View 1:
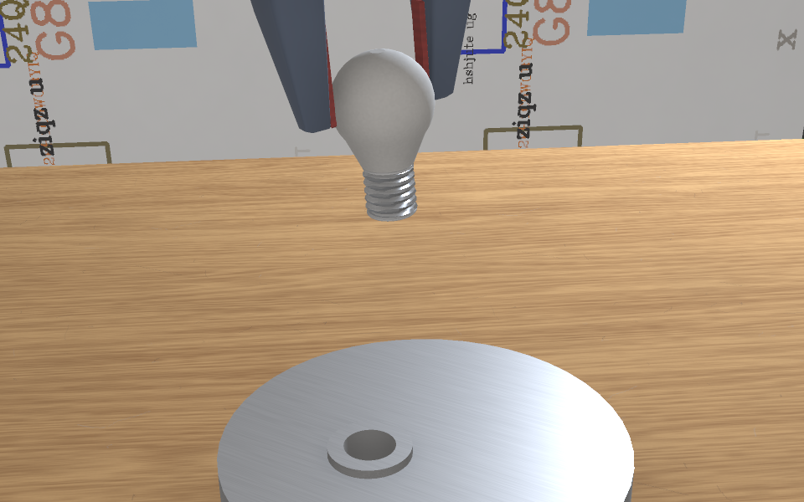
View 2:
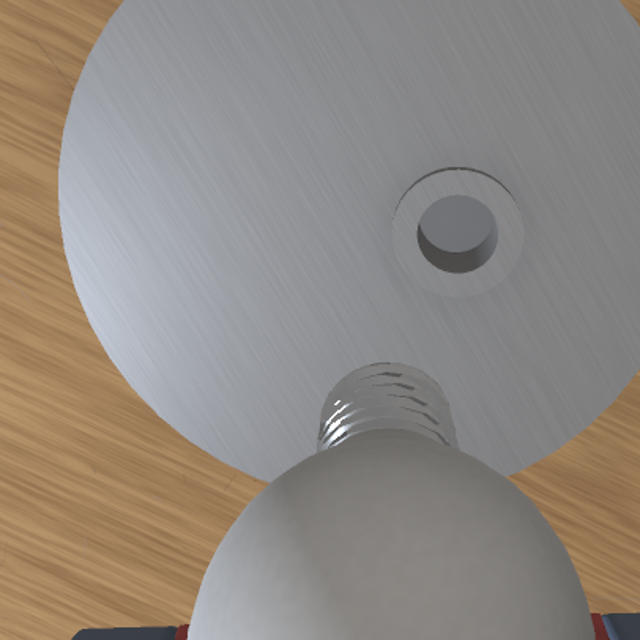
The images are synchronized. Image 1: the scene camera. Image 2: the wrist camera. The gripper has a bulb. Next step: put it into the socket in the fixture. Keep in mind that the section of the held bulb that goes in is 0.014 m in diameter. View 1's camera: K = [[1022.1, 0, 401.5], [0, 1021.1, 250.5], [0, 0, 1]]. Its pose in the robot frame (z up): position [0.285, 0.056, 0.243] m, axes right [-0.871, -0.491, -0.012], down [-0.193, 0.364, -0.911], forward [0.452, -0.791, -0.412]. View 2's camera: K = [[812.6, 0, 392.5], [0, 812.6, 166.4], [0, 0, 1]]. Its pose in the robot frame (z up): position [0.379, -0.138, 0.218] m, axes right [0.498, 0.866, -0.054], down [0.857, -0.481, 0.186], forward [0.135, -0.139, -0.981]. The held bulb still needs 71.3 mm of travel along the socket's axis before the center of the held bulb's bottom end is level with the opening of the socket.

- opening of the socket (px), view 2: (457, 234)
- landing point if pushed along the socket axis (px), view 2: (409, 236)
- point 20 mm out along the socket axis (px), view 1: (368, 386)
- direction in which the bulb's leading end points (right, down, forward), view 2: [-0.02, -0.19, 0.98]
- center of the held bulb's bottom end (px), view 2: (386, 421)
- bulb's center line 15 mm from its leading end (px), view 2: (388, 509)
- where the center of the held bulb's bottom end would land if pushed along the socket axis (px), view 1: (395, 434)

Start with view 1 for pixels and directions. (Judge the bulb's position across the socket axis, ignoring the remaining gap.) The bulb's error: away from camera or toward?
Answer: Away from the camera.

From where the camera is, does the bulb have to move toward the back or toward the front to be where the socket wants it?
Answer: front

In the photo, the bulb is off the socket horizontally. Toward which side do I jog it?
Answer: The left side

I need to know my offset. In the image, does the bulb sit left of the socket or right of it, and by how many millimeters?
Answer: Right of it, 7.7 mm
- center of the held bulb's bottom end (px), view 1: (392, 211)

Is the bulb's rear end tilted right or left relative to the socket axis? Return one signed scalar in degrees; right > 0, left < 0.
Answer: -4

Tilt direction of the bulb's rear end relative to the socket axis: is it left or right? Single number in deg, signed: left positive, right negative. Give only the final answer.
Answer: 4

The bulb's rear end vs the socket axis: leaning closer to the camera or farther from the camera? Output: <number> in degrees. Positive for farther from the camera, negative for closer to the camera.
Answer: -2

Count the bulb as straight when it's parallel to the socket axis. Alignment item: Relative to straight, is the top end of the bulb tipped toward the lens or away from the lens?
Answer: The top end is tipped 2° toward the lens.
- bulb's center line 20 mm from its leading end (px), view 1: (385, 141)
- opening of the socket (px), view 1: (369, 444)

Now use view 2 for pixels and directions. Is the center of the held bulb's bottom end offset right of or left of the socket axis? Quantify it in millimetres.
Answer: 9.0 mm left

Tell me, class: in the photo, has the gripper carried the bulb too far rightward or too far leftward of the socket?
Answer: It has carried it too far leftward.

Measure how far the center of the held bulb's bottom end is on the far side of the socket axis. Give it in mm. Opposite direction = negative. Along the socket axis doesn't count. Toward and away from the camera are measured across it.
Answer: 0.5
